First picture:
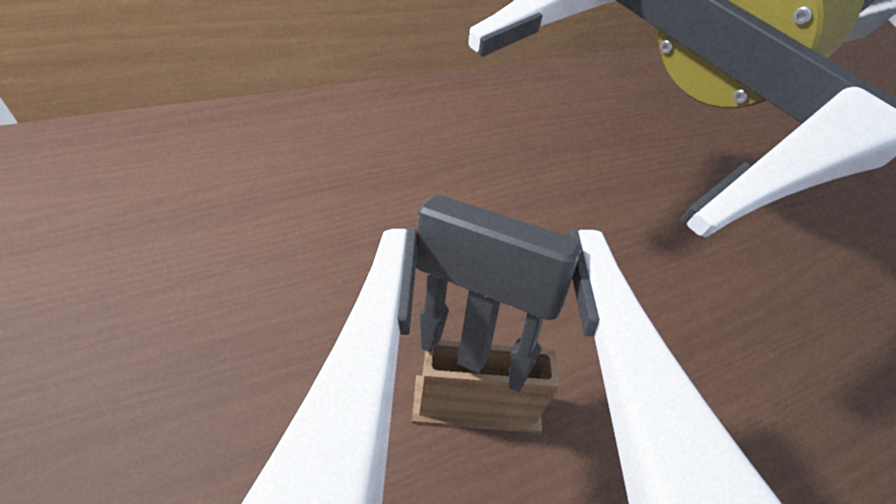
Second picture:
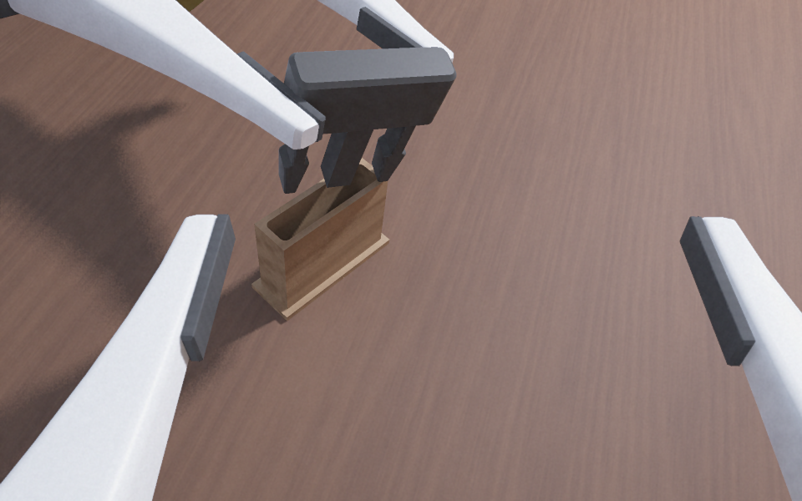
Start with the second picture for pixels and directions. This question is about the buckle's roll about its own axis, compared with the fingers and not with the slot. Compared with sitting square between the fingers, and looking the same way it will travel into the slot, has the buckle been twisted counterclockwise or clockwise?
clockwise
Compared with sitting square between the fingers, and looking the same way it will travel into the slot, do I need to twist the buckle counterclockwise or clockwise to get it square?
counterclockwise
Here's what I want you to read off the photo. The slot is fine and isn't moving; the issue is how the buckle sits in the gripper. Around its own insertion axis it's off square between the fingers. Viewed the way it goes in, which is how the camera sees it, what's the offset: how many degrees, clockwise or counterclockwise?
25 degrees clockwise
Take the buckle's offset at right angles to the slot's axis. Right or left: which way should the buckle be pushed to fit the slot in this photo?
It should be pushed to the left.
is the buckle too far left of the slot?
no
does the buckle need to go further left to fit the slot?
yes
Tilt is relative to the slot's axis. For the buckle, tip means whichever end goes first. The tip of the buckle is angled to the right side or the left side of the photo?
It is angled to the left side.
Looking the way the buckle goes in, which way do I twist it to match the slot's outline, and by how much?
Counterclockwise, 26°
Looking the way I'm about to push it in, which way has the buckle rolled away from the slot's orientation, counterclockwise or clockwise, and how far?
Clockwise, 26°.
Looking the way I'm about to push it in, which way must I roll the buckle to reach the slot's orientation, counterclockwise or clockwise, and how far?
Counterclockwise, 26°.
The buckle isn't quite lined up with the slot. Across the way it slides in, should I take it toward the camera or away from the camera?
toward
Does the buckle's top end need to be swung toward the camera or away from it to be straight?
The top end needs to be swung away from the camera.
